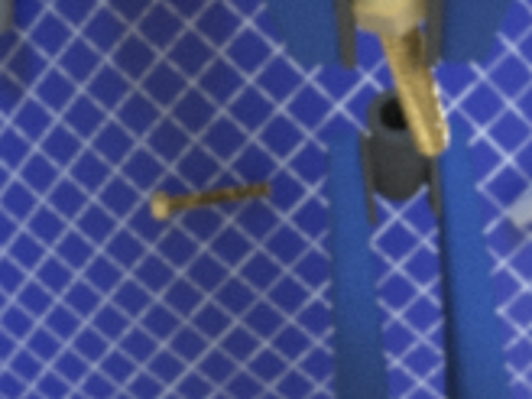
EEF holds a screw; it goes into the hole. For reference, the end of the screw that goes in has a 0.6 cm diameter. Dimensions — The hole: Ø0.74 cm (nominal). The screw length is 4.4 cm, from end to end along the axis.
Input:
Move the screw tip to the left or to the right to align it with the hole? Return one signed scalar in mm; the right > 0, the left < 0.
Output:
-6.5
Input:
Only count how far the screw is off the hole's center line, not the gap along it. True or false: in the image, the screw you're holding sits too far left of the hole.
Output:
False
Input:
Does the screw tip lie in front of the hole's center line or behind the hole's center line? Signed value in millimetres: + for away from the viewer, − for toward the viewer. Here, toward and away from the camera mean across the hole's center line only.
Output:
-9.2
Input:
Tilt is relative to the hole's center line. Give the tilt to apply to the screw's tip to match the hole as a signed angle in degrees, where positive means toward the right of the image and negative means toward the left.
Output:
-10°
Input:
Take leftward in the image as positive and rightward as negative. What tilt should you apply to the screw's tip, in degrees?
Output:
10°
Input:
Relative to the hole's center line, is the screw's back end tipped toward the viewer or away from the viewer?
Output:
Away
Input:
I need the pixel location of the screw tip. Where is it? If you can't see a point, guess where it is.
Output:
(432, 140)
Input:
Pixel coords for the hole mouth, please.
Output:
(398, 114)
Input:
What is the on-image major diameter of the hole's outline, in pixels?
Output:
39 px
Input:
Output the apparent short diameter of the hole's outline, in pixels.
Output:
34 px
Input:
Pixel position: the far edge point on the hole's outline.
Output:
(399, 97)
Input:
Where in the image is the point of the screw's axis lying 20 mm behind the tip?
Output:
(414, 81)
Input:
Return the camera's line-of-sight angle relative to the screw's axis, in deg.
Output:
28 degrees
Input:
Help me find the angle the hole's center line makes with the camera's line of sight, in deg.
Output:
27 degrees
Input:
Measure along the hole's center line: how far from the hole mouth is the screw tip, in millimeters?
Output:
8.5 mm
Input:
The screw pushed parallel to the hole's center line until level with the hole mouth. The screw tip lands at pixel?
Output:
(430, 160)
